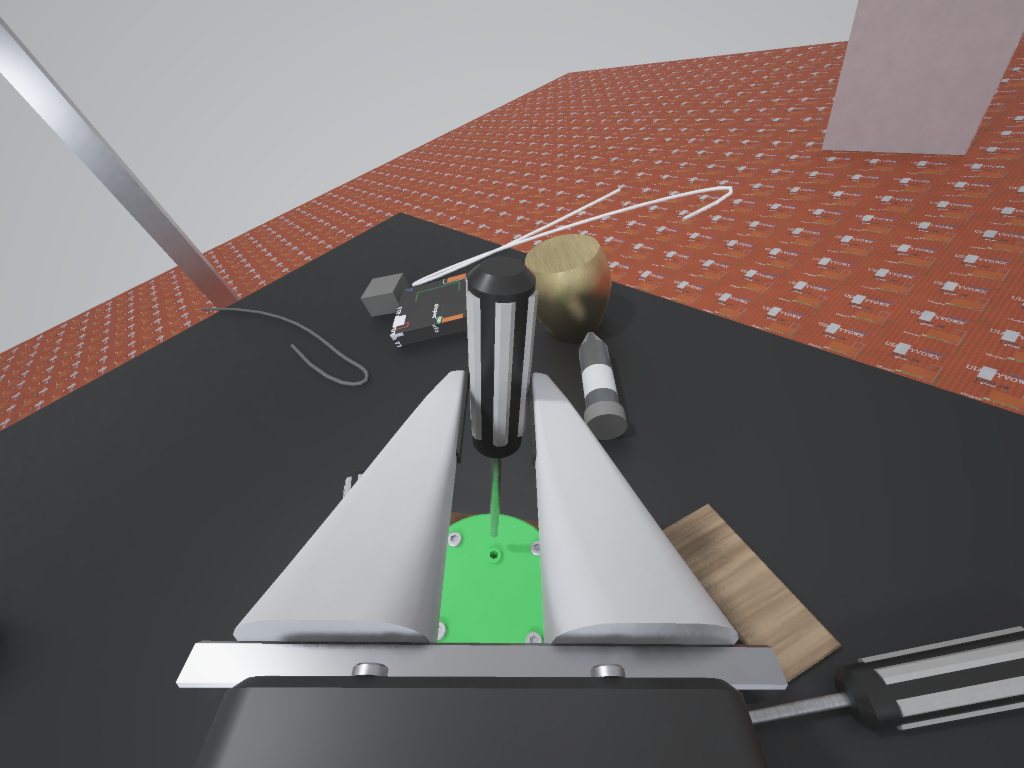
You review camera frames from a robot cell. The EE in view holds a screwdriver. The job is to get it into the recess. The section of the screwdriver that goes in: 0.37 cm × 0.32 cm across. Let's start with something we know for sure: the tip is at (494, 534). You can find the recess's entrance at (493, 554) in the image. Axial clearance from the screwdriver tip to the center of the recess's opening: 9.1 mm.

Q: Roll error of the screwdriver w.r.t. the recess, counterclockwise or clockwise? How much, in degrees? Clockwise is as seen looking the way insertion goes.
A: Unclear from this view: somewhere between 11 degrees clockwise and 18 degrees counterclockwise. I'd look again from closer, or from another side.
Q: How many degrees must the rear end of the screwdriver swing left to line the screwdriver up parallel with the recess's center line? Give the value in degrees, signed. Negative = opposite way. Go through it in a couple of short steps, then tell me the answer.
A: Tip at (494, 534)
50 mm back along its center line: (496, 465)
If it were straight, that would be at (498, 474)
The difference has a component of 3.2 px left
At about 2.79 px/mm, that's 3.2 / 2.79 = 1.1 mm
Its rear end leans asin(1.1 / 50) = 1° that way, so its tip points right
Final answer: -1
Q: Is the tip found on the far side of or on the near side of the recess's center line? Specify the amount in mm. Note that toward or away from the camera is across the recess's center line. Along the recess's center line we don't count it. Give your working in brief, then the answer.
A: Tip at (494, 534), recess at (493, 554)
Gap along the axis ≈ 9.1 mm
Pushed straight in, it lands at (493, 542)
Its miss has a component of 11.8 px to the far side
Scale that way ≈ 2.2 px/mm
Offset = 11.8 / 2.2 = 5.4 mm
Final answer: Far side, 5.4 mm
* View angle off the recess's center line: 21 degrees
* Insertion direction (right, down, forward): [-0.06, 0.69, 0.72]
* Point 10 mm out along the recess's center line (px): (494, 545)
